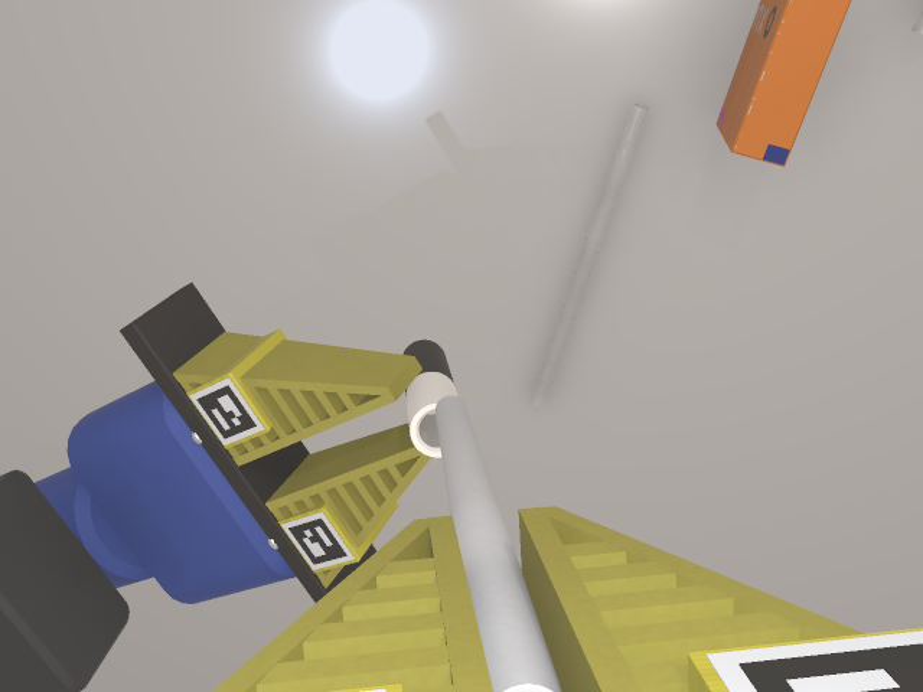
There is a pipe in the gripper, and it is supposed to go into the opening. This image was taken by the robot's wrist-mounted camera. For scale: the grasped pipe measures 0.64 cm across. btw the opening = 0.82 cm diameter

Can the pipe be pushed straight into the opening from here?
No. Tilt the pipe's tail end 8° to the far side, pivoting on its tip. Shift the pipe 3.4 mm left and 4.3 mm to the far side. Then slide it straight in.
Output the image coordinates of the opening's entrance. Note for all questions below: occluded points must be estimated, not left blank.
(438, 430)
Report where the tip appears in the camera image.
(450, 410)
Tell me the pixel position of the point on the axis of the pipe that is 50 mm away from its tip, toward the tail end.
(464, 468)
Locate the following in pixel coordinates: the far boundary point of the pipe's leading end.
(454, 425)
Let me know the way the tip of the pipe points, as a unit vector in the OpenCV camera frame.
[-0.05, -0.11, 0.99]
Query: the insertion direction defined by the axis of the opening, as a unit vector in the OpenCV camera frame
[-0.09, -0.23, 0.97]
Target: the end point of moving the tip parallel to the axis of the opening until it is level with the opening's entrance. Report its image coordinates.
(449, 407)
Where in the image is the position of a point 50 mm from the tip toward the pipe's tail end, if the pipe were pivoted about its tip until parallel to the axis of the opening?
(477, 508)
